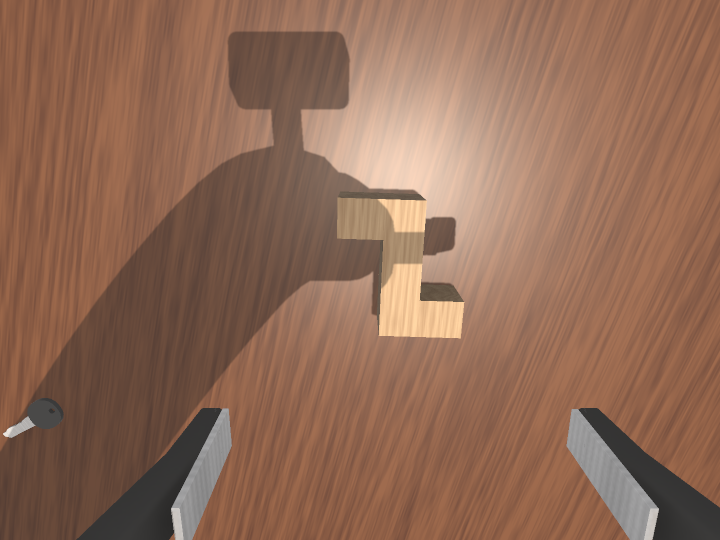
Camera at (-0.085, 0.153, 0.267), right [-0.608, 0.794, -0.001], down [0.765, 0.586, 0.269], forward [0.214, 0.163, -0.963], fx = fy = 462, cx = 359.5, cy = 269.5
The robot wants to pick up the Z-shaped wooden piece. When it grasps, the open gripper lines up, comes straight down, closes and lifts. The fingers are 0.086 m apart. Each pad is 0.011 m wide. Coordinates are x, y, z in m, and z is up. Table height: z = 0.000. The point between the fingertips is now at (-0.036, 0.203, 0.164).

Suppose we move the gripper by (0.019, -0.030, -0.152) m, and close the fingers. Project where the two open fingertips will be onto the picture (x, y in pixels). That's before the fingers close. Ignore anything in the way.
(240, 263) and (391, 263)

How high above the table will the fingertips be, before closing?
0.012 m

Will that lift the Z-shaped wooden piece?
No

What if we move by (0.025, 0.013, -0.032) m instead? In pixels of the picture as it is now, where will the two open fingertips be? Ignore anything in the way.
(247, 442) and (502, 442)

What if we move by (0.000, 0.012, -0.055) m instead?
(297, 356) and (527, 356)

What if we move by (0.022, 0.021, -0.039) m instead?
(276, 435) and (519, 435)

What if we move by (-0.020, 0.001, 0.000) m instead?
(279, 372) and (629, 372)

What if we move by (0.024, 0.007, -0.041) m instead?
(240, 414) and (482, 414)

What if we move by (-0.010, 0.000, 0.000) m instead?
(252, 398) and (596, 399)

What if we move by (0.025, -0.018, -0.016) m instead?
(144, 421) and (438, 421)
